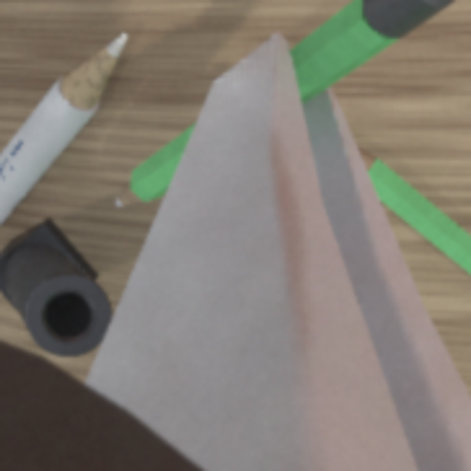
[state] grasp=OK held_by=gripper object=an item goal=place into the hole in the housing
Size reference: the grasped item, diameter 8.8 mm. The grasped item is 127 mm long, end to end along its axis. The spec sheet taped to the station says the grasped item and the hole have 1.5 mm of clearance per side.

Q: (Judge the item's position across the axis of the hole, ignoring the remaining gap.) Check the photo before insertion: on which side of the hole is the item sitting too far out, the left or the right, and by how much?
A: The right, 11.2 mm

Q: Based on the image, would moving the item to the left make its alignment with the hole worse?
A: No

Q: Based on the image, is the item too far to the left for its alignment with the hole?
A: No

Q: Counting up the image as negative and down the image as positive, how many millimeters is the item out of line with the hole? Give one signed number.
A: -28.6 mm

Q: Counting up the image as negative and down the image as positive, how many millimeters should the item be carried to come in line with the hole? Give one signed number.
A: +28.6 mm

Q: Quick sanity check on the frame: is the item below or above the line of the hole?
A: Above

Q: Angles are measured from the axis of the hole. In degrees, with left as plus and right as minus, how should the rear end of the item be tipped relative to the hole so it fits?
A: +8°

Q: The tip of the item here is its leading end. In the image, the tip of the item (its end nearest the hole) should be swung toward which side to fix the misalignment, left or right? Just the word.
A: right

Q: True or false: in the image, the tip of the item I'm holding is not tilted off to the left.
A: False

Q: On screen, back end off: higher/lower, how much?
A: Higher, 18°
